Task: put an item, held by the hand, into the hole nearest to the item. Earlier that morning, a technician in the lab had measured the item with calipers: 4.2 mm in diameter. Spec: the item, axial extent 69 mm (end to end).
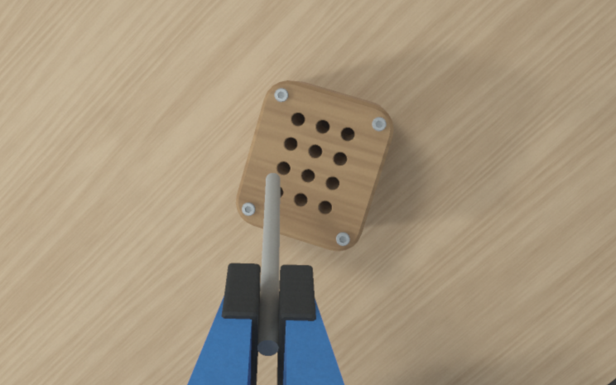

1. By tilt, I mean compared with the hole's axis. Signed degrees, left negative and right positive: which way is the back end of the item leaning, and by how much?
+7°
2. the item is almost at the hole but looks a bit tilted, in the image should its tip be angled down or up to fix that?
its tip should be angled down.
